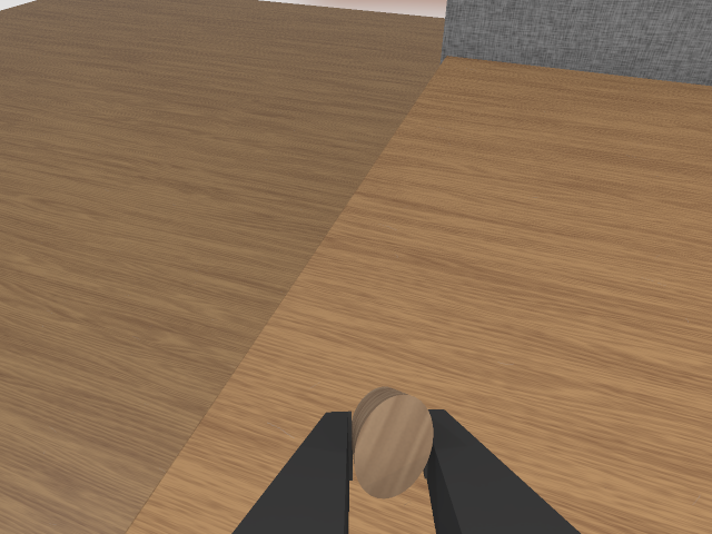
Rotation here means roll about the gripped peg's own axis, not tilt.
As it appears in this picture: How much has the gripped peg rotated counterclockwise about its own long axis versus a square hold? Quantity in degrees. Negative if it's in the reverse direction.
-27
